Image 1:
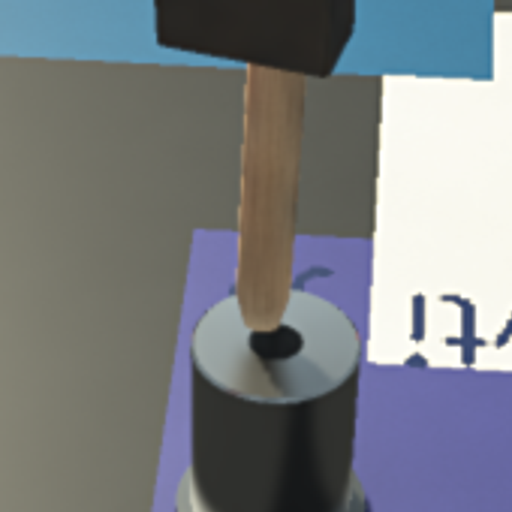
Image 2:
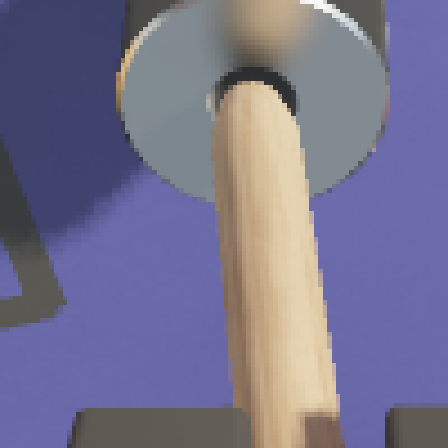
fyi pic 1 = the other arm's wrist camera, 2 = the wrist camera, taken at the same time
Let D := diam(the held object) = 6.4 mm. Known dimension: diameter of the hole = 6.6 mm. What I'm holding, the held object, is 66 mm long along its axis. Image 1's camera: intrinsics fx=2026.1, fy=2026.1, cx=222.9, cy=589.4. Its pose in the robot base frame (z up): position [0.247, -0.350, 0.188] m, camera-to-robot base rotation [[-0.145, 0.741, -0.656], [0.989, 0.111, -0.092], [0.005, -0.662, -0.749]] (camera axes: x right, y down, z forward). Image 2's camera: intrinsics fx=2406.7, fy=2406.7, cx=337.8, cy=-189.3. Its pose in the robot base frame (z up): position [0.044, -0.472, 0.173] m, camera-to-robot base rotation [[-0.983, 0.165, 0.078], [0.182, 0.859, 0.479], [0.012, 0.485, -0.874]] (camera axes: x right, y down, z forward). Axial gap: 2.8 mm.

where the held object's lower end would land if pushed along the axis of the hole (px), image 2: [251, 83]
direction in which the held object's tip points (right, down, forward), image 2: [-0.10, -0.48, 0.87]
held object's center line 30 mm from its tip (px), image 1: [275, 92]
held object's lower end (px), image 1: [261, 320]
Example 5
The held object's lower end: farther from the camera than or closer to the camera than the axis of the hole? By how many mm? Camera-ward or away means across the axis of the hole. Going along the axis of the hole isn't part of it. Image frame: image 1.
farther, 0.4 mm
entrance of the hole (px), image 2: [253, 103]
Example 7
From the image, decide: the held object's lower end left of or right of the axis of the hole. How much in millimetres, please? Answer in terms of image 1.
left, 1.7 mm
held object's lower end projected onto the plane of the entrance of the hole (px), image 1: [261, 338]
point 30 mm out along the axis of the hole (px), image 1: [282, 130]
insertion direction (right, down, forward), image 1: [0.00, 0.66, 0.75]
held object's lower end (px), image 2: [250, 106]
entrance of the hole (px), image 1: [275, 341]
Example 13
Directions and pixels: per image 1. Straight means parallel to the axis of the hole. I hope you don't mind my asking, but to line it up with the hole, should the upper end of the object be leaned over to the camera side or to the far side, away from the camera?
Camera side
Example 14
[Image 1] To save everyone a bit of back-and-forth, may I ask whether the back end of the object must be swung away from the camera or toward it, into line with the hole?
Toward
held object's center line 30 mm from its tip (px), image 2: [284, 395]
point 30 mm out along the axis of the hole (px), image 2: [244, 385]
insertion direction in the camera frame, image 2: [-0.01, -0.48, 0.87]
